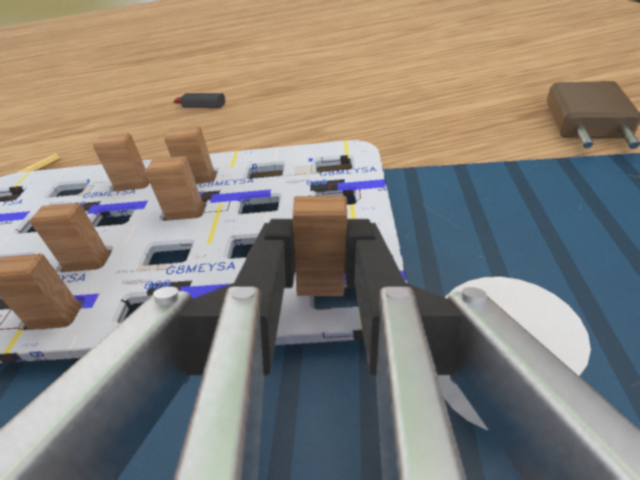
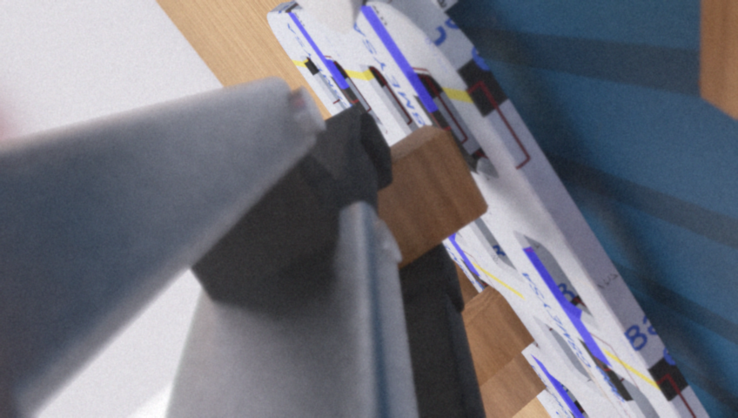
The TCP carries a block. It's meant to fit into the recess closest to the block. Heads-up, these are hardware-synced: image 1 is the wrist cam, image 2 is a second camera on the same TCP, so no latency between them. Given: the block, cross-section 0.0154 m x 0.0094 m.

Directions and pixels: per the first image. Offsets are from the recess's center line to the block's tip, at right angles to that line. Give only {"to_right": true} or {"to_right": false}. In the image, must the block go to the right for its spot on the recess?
{"to_right": true}
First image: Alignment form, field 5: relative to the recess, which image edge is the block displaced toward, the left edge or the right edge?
Left edge
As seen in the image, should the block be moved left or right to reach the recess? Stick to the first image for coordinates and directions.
Right
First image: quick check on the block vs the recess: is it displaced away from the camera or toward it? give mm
away from the camera, 1 mm
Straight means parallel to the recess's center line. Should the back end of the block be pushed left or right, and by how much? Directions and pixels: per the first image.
Left, 6°
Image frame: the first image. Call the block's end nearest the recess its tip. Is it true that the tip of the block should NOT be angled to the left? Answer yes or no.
yes
